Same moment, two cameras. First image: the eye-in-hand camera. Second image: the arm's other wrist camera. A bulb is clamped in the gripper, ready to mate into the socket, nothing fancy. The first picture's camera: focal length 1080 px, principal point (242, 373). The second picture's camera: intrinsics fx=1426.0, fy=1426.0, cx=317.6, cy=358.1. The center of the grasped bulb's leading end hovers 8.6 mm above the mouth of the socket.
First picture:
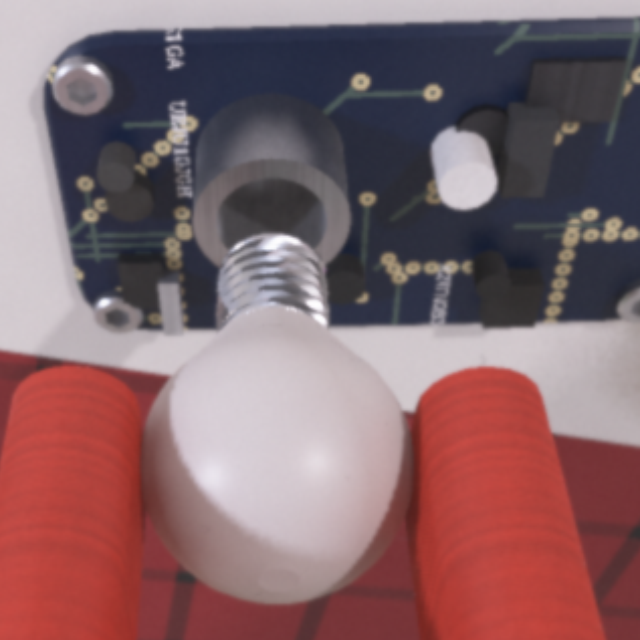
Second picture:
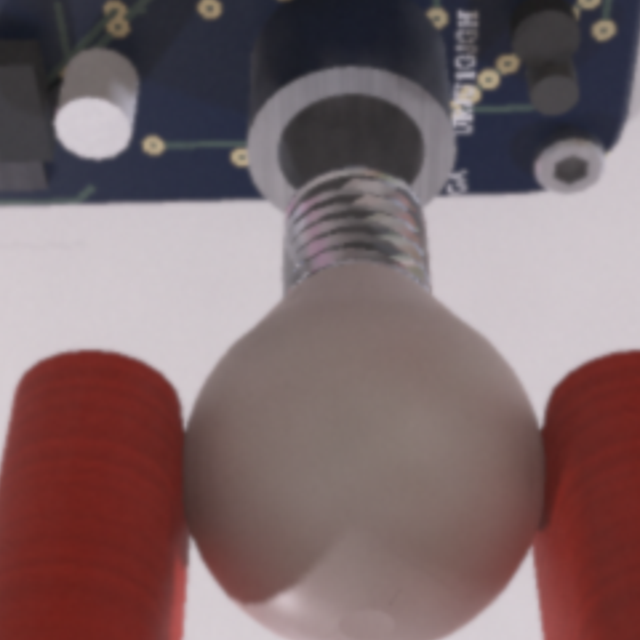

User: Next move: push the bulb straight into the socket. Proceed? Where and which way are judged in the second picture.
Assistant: Yes. It's lined up and straight, so push it straight in.
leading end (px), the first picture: (271, 272)
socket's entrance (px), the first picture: (271, 223)
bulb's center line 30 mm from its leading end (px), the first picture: (276, 490)
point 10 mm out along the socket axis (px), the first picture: (273, 281)
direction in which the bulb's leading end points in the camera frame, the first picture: [0.00, -0.73, 0.69]
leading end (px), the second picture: (354, 218)
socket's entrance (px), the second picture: (351, 154)
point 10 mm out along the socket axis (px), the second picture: (353, 230)
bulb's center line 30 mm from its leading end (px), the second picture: (363, 505)
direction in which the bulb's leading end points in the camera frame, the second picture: [0.00, -0.72, 0.69]
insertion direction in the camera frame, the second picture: [0.00, -0.73, 0.69]
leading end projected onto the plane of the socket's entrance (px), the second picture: (352, 153)
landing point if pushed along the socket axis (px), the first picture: (270, 223)
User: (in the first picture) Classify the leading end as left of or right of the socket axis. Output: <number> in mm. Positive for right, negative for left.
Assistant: -0.1
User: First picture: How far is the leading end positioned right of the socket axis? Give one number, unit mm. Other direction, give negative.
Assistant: -0.1
